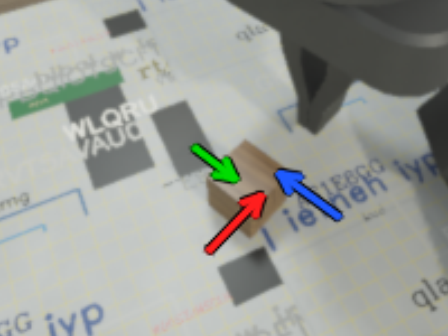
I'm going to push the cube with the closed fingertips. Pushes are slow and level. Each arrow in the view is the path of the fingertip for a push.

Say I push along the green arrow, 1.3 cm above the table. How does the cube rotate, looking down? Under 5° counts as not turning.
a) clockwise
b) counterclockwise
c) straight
c
